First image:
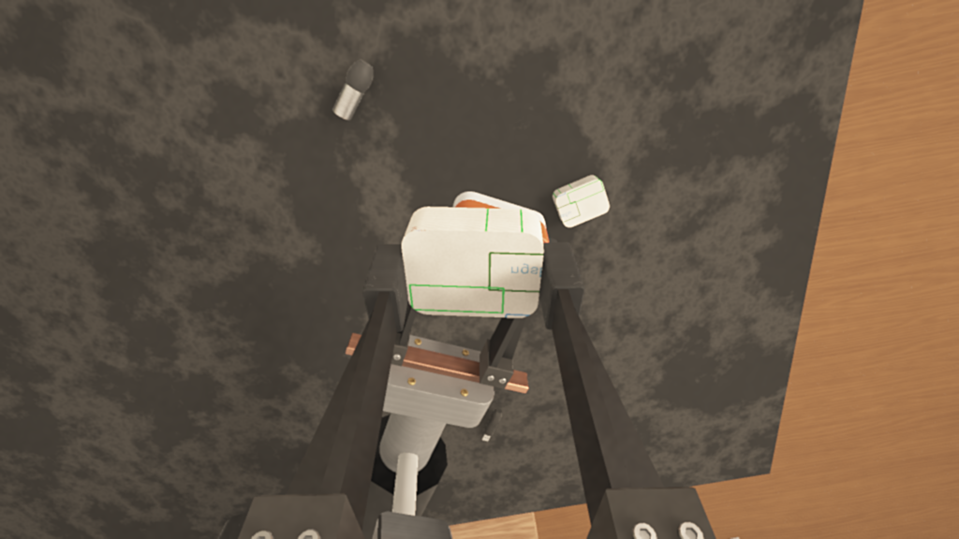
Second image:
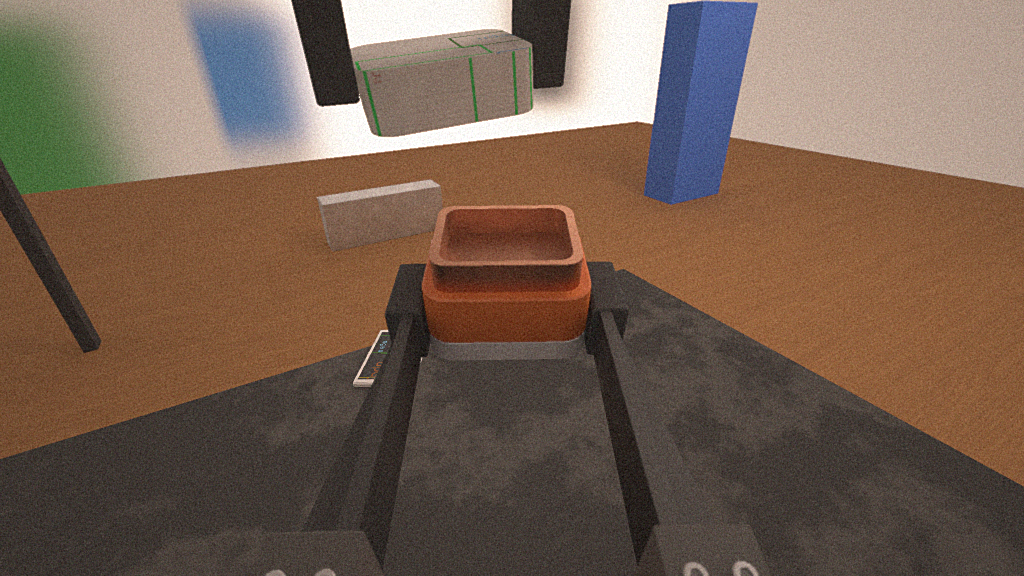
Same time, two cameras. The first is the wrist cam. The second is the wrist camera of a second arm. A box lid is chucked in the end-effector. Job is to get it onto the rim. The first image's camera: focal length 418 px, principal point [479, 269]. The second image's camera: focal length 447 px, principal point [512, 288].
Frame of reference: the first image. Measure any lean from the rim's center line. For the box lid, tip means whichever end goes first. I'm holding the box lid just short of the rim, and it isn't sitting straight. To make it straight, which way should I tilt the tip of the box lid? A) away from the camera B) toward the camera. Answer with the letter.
B

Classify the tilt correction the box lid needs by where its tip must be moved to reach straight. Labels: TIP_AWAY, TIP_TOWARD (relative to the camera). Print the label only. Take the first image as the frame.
TIP_TOWARD

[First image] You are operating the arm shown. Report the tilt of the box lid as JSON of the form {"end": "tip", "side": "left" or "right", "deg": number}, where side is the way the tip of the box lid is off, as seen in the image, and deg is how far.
{"end": "tip", "side": "right", "deg": 2.9}

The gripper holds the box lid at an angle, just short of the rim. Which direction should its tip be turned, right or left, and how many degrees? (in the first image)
Left, 2.9 degrees

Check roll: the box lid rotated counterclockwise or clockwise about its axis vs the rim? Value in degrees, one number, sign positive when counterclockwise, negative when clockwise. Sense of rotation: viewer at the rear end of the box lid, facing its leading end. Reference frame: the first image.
18.9

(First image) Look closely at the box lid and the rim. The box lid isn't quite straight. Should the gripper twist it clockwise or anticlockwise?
clockwise

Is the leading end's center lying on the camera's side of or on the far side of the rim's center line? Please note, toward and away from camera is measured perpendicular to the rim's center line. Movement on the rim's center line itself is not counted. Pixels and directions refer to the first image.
Camera's side

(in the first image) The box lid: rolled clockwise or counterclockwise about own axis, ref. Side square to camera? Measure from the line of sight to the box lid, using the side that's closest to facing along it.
Counterclockwise

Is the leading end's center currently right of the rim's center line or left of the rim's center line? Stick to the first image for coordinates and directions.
Left

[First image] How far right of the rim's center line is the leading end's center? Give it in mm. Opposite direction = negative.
-7.7
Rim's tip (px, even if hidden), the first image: [493, 271]
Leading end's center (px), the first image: [475, 251]
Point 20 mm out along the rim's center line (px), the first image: [494, 298]
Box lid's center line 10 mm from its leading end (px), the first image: [473, 266]
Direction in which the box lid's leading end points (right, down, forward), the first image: [0.06, -0.58, 0.81]
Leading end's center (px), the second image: [445, 107]
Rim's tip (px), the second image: [506, 232]
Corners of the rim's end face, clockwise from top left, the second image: [439, 206], [571, 204], [585, 264], [427, 265]
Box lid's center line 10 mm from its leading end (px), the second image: [440, 71]
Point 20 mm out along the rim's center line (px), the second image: [505, 169]
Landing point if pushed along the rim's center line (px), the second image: [453, 190]
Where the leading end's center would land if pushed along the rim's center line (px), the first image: [476, 214]

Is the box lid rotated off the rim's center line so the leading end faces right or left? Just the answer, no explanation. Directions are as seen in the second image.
Right

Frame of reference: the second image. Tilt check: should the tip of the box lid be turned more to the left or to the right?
left

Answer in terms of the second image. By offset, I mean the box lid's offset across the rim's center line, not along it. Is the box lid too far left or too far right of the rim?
left
